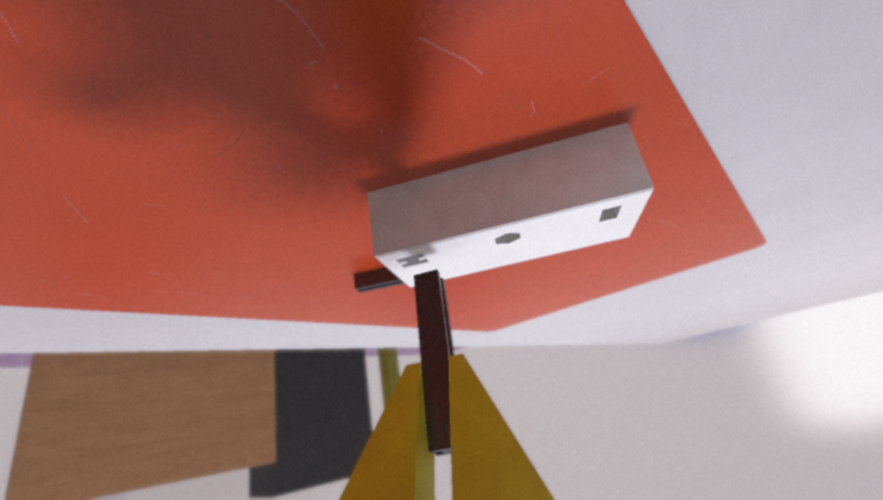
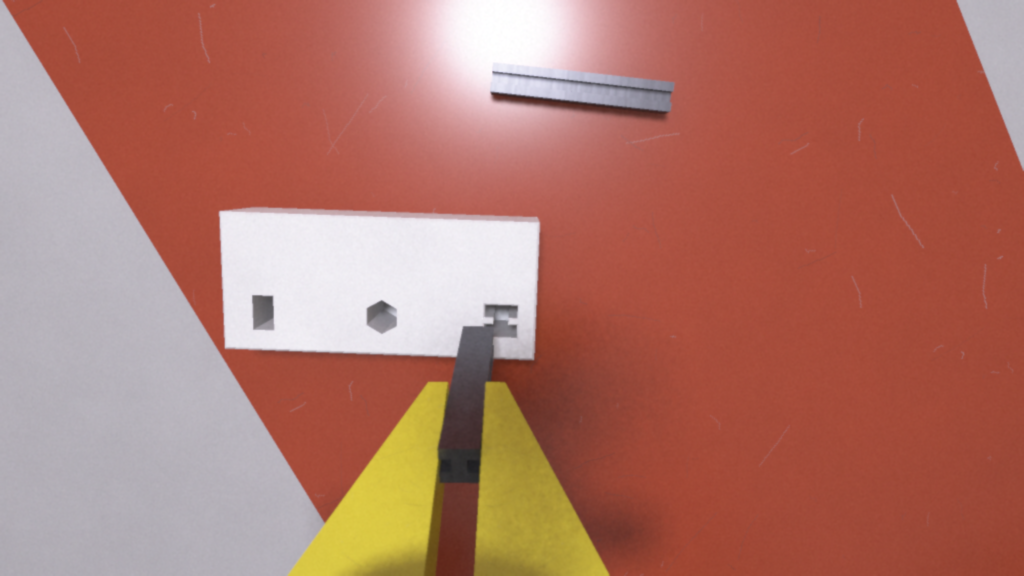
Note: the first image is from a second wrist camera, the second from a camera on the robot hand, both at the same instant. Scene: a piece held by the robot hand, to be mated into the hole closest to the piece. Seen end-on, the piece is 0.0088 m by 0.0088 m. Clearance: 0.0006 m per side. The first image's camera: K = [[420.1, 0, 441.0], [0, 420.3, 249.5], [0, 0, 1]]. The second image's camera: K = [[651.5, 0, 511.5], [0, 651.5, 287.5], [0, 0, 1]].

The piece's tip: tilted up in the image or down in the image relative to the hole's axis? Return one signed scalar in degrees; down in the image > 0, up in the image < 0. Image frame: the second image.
-14
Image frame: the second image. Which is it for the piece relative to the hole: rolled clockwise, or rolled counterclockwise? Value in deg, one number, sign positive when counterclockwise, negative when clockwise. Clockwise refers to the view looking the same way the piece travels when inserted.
2
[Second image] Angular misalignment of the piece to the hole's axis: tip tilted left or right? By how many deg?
right, 1 degree
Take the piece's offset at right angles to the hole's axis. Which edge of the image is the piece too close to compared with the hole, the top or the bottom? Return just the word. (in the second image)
bottom
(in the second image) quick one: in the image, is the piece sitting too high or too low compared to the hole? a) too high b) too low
b
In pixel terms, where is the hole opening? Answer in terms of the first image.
(412, 261)
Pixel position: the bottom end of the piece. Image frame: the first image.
(429, 277)
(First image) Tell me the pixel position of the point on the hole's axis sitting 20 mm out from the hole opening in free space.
(420, 313)
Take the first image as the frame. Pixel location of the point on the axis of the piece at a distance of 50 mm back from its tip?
(445, 426)
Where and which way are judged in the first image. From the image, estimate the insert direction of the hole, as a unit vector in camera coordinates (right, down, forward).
[-0.16, -0.91, 0.37]
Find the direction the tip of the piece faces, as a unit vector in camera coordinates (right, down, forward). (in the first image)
[-0.11, -0.81, 0.58]
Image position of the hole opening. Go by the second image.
(500, 321)
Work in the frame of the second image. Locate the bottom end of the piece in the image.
(478, 339)
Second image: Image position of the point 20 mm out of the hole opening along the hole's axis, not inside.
(498, 337)
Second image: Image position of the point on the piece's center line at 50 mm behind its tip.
(462, 446)
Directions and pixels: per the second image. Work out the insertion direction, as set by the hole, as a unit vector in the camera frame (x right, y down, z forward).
[0.01, -0.17, 0.99]
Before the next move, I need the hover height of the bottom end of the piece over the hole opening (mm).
9.0 mm
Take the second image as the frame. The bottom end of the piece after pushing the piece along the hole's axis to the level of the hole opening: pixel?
(480, 332)
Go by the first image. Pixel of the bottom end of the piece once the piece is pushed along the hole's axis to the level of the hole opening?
(425, 254)
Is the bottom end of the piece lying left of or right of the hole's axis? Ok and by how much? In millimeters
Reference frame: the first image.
right, 5.1 mm
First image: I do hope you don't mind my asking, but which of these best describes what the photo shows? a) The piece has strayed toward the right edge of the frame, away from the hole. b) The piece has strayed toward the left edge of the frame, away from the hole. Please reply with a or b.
a
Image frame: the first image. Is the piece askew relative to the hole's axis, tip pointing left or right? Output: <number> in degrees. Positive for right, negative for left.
3
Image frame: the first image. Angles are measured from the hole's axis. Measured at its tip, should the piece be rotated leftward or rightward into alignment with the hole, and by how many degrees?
Leftward, 3°
